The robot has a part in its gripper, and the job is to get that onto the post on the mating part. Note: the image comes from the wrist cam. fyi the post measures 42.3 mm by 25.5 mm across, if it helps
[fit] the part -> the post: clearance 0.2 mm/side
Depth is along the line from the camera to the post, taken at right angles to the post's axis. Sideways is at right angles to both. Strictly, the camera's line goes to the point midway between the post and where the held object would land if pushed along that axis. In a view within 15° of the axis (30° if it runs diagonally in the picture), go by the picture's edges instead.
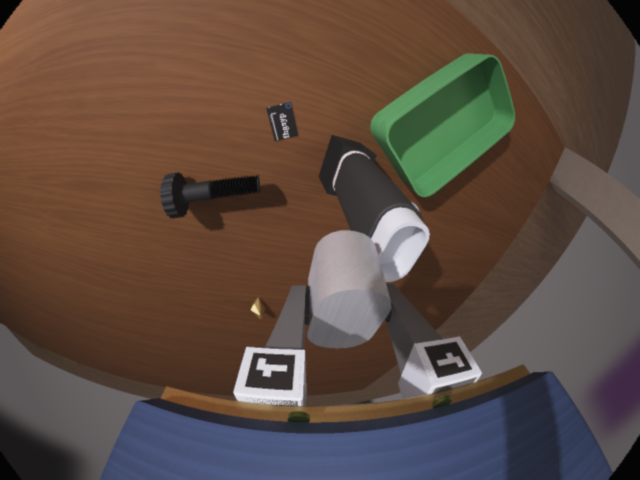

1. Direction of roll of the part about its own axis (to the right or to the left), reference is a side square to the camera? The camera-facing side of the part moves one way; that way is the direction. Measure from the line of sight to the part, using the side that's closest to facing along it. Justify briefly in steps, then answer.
Across its leading end, its midline runs from (311, 263) to (368, 270)
Square to the camera, that would run from (311, 270) to (369, 263)
So it's rolled about 18° to the right
Final answer: right
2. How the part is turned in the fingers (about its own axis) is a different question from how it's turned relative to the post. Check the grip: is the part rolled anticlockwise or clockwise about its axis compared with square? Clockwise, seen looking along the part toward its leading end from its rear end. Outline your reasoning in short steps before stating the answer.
Across its leading end, its midline runs from (311, 263) to (368, 270)
Square in the fingers, that would run from (311, 267) to (369, 266)
So it's rolled about 9° clockwise
Final answer: clockwise
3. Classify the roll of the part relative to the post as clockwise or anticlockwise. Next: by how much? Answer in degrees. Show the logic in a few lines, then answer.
Across its leading end, its midline runs from (311, 263) to (368, 270)
Matched to the post, that would run from (312, 261) to (367, 272)
So it's rolled about 7° anticlockwise
Final answer: 7° anticlockwise
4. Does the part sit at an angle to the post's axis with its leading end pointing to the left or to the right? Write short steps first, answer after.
Leading end at (340, 267)
30 mm back along its center line: (345, 317)
If it were straight, that would be at (352, 315)
The difference has a component of 7.2 px to the left
At about 2.33 px/mm, that's 7.2 / 2.33 = 3.1 mm
Its rear end leans asin(3.1 / 30) = 6° that way, so its leading end points to the right
Final answer: right
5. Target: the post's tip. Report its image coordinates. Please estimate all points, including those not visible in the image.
(400, 254)
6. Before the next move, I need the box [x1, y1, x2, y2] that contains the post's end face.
[371, 221, 429, 281]
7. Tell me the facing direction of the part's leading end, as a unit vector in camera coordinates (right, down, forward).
[0.00, -0.63, 0.78]
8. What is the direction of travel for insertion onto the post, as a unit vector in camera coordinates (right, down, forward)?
[-0.10, -0.59, 0.80]
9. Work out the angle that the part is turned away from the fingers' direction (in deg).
16
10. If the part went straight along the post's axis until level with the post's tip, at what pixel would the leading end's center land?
(339, 264)
